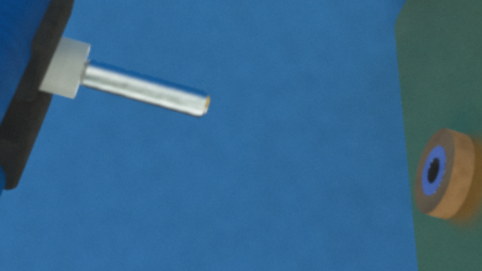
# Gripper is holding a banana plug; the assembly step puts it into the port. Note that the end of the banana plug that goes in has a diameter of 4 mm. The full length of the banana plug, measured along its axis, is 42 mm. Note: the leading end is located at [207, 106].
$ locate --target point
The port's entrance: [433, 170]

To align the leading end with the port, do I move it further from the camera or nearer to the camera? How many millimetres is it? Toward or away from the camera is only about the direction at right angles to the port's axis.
Further, 0.9 mm

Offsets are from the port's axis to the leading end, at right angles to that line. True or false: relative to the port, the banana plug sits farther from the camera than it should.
False

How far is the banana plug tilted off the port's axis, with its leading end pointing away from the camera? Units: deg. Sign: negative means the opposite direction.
0
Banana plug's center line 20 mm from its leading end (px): [67, 67]
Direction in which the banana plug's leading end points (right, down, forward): [0.93, 0.28, 0.24]
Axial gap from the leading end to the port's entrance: 36.9 mm
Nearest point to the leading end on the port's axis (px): [206, 107]
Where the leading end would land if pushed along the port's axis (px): [436, 170]
